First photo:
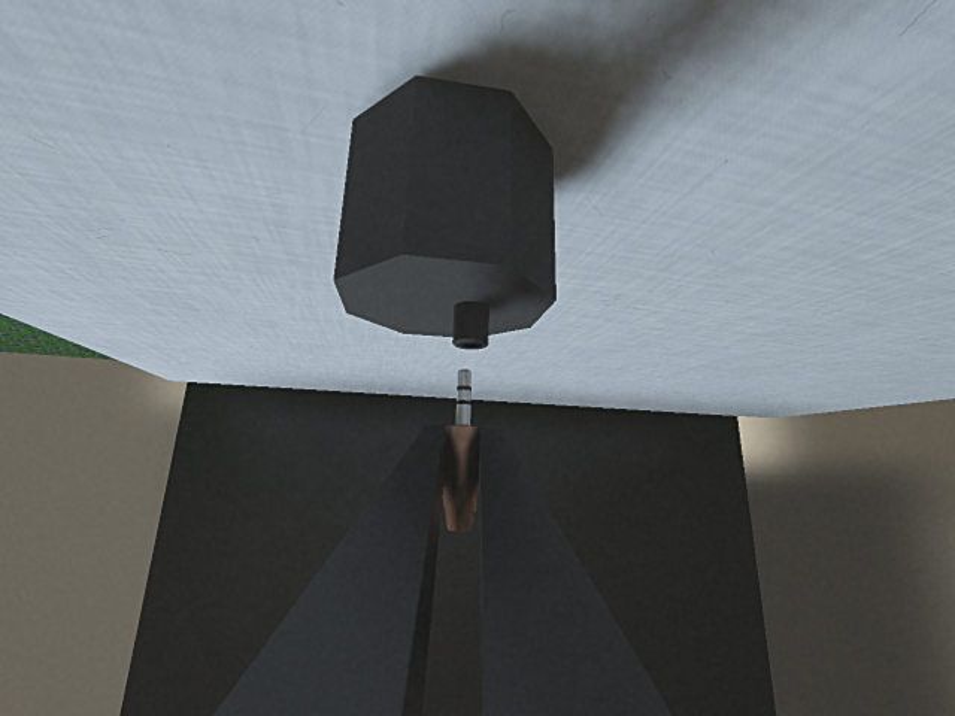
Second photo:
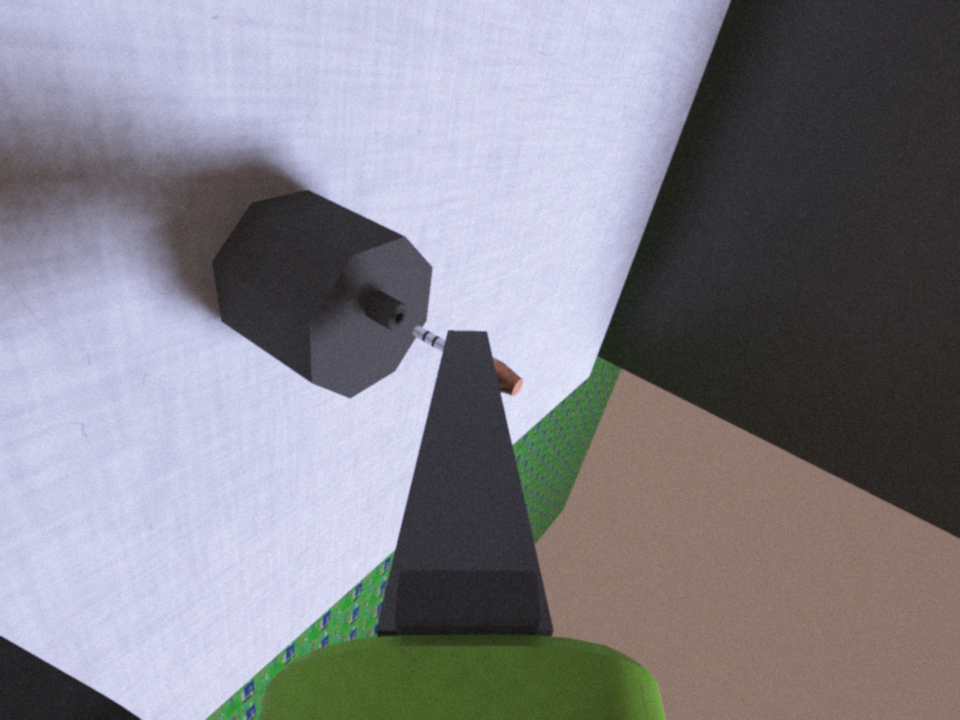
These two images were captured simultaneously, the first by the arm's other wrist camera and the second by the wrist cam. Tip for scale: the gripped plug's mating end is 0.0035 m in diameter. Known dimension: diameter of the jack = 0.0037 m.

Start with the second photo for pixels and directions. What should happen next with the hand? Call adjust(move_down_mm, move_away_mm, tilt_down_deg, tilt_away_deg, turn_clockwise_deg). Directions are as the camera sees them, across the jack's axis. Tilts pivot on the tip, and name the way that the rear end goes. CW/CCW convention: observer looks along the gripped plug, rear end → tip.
adjust(-0.8, -1.0, 0, 0, 0)
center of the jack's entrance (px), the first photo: (470, 345)
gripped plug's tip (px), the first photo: (464, 370)
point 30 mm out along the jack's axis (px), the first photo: (466, 469)
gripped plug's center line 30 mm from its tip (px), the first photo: (460, 497)
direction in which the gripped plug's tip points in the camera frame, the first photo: [0.02, -0.97, 0.25]
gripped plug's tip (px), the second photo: (415, 330)
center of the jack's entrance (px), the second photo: (399, 317)
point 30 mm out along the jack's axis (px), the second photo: (478, 362)
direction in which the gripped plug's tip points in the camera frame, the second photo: [-0.81, -0.45, 0.39]
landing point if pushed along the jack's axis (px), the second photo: (399, 321)
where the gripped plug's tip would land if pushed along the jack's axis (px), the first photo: (465, 345)
